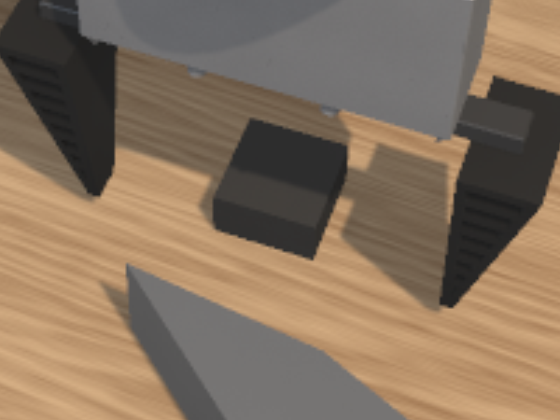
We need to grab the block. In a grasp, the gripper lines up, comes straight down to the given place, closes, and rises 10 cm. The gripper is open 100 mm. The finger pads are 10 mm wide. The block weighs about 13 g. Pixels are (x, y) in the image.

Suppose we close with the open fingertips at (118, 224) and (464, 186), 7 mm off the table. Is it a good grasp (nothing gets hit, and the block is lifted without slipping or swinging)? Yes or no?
Yes
